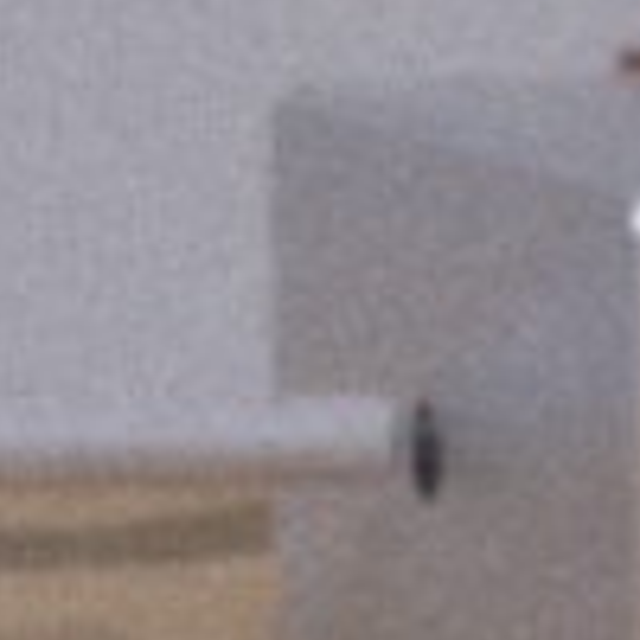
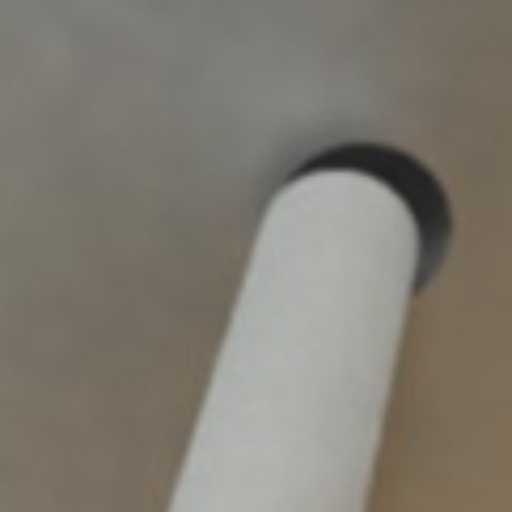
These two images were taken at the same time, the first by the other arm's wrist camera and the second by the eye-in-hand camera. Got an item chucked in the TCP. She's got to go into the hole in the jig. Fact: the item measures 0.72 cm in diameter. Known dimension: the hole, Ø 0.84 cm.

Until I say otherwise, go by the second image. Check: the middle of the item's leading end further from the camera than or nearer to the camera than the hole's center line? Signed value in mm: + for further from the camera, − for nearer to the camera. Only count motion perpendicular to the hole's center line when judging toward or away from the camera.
-0.5
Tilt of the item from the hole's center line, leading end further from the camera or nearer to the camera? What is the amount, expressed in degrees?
5 deg nearer
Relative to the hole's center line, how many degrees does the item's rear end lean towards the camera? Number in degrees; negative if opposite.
-5
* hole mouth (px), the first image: [425, 452]
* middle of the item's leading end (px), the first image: [394, 441]
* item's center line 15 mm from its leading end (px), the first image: [209, 444]
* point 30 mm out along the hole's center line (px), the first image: [64, 475]
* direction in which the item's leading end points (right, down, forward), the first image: [1.00, -0.02, -0.03]
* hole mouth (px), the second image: [362, 227]
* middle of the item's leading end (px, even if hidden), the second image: [341, 236]
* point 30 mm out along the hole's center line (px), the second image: [391, 473]
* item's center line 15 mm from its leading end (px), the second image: [302, 382]
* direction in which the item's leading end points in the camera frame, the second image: [0.22, -0.40, 0.89]
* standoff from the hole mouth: 2.5 mm
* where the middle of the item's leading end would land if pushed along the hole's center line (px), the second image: [339, 219]
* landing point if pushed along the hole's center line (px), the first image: [423, 439]
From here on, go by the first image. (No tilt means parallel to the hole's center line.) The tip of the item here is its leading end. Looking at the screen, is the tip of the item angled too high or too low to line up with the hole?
Too low
